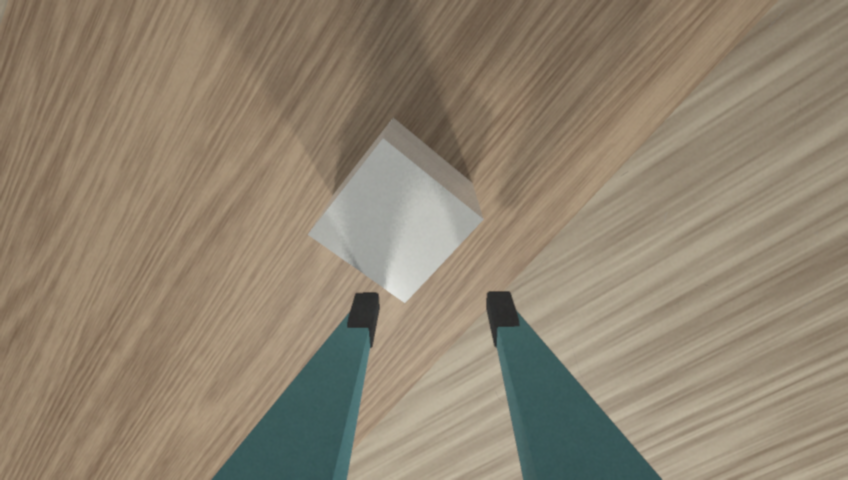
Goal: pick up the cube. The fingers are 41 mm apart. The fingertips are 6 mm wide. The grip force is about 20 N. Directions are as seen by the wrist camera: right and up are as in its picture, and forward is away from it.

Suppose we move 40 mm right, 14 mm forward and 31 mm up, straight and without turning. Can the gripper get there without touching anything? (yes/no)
no
